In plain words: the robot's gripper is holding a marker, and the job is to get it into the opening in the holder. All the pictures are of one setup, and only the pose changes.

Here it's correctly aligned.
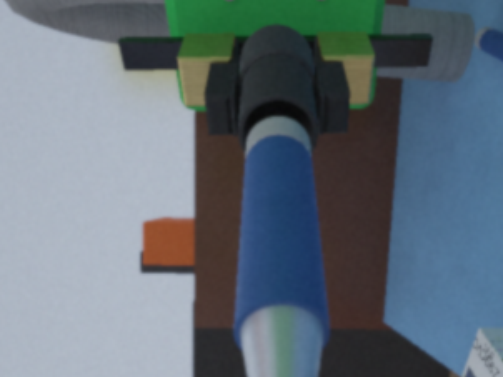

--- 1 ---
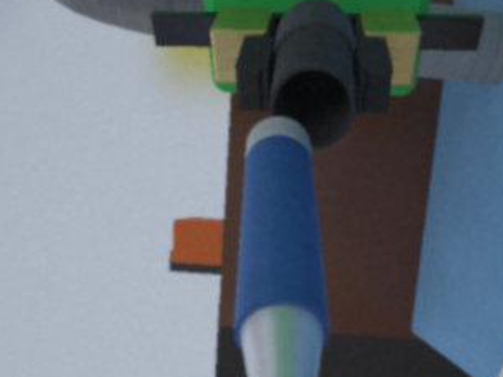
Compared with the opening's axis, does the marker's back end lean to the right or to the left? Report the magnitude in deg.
4 degrees right
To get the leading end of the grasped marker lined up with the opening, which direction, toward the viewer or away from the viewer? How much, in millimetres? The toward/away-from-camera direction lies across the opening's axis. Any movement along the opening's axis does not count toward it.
11.0 mm toward
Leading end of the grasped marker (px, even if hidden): [278, 145]
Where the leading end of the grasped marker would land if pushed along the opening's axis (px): [278, 144]
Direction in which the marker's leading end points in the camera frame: [-0.02, -0.72, 0.69]

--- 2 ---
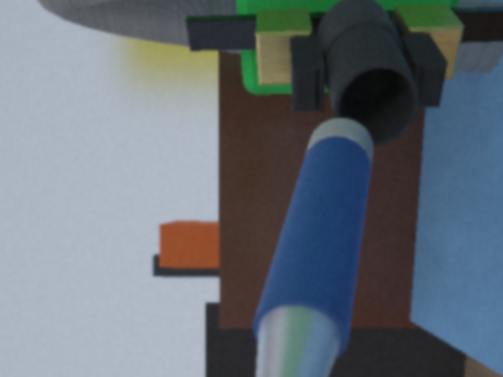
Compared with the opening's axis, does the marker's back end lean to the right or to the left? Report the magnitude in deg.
11 degrees left
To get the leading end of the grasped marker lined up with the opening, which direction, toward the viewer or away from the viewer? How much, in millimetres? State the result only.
6.1 mm toward
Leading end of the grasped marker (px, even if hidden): [341, 147]
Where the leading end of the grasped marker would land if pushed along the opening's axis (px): [339, 140]
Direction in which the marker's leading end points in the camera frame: [0.18, -0.71, 0.68]
